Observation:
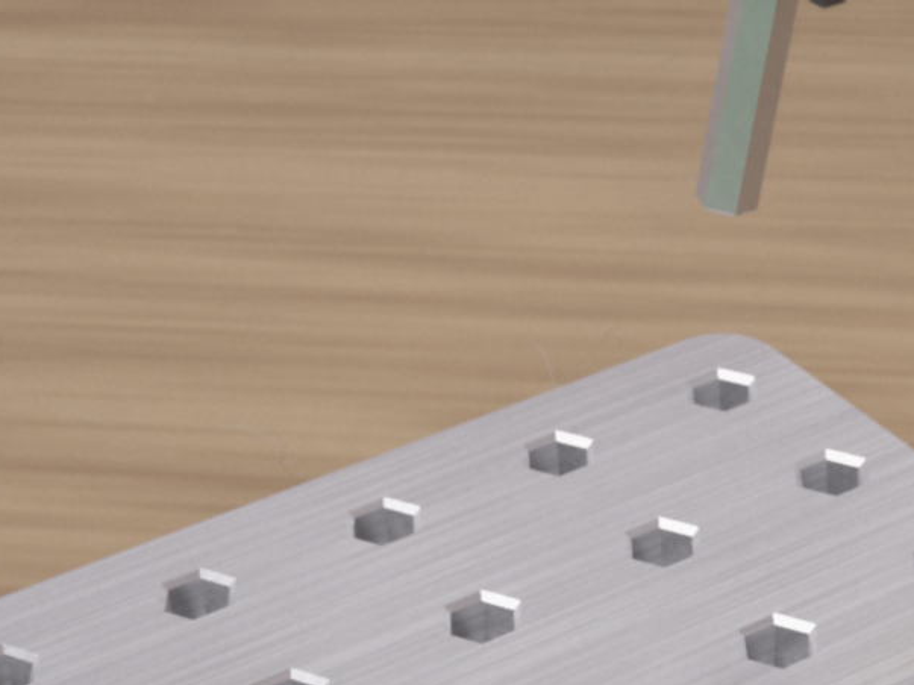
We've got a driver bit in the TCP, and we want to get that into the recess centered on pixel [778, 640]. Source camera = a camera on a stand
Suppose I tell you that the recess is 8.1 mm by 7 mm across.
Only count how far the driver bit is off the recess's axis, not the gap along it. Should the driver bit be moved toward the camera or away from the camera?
toward the camera

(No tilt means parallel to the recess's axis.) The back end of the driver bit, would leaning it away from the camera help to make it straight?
No

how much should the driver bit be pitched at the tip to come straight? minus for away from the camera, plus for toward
-8.1°

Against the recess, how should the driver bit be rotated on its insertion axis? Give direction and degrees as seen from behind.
Clockwise 11.9°

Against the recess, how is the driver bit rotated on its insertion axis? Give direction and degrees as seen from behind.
Anticlockwise 11.9°

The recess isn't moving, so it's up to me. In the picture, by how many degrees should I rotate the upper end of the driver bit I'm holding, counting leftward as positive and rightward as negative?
11.1°

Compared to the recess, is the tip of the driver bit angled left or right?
Left.

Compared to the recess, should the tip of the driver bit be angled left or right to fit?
Right.

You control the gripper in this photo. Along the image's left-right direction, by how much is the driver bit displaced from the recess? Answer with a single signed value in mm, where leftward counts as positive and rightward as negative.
+5.3 mm

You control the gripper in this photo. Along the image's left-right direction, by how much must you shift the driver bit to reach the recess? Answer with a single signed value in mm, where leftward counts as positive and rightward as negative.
-5.3 mm

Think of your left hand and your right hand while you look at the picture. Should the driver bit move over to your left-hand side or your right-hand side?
It should move over to the right-hand side.
